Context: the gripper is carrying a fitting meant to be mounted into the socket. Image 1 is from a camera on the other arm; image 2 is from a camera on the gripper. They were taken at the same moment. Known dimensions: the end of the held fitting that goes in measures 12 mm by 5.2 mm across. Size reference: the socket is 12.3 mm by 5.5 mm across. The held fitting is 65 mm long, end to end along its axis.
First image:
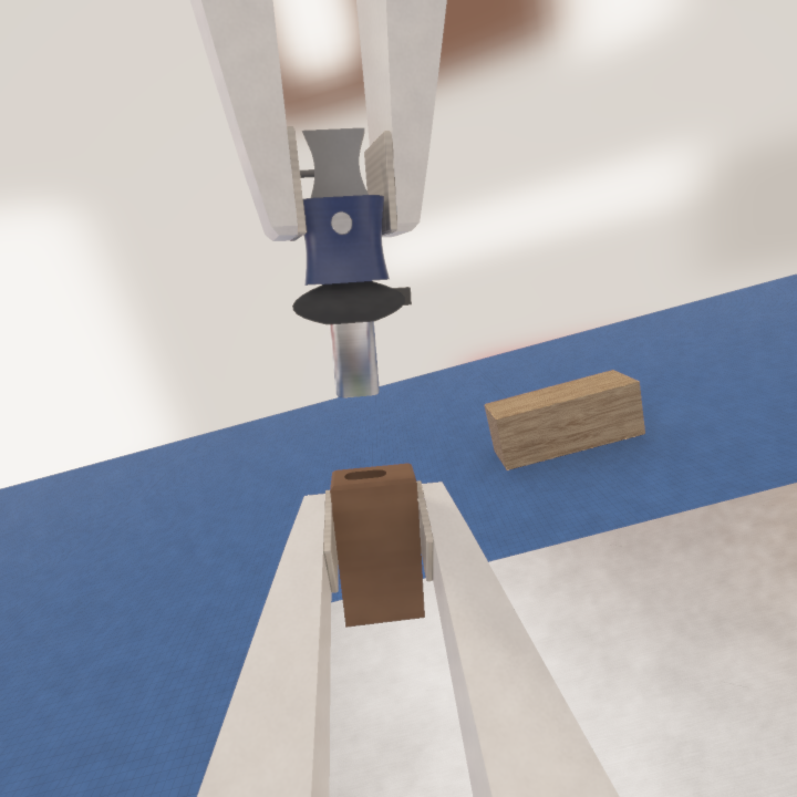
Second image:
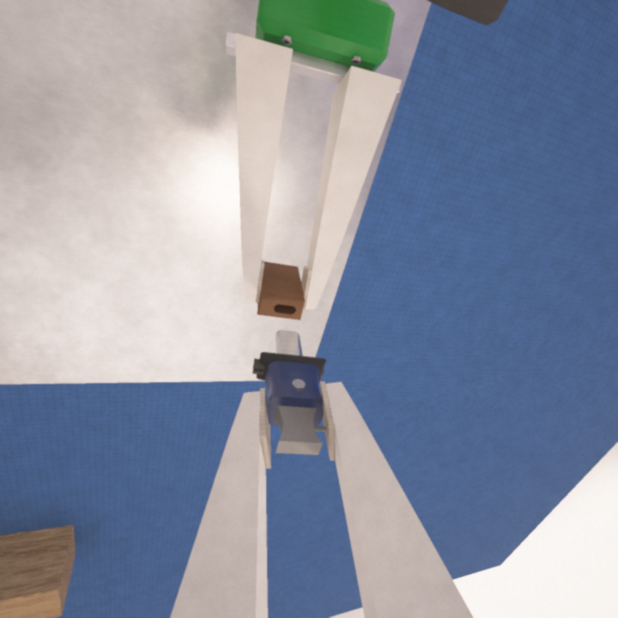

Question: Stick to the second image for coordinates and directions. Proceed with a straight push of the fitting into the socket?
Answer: Yes. It's lined up and straight, so slide it straight in.

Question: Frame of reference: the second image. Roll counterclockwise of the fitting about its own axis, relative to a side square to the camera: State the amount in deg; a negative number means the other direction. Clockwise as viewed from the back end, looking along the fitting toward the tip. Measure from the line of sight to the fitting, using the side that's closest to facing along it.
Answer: -15

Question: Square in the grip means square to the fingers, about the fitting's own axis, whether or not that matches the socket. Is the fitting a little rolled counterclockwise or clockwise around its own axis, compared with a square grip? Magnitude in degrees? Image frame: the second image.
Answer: Clockwise, 15°
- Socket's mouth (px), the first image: [365, 474]
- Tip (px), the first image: [358, 394]
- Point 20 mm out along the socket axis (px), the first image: [359, 408]
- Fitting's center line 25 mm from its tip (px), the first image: [349, 302]
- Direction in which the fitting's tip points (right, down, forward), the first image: [0.07, 0.96, 0.26]
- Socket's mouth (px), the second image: [284, 309]
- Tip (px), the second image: [287, 334]
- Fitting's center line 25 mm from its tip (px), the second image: [291, 368]
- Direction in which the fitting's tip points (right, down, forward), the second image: [-0.11, -0.52, 0.85]
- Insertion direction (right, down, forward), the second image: [-0.11, -0.51, 0.85]
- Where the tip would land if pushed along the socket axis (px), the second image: [284, 309]
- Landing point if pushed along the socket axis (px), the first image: [365, 474]
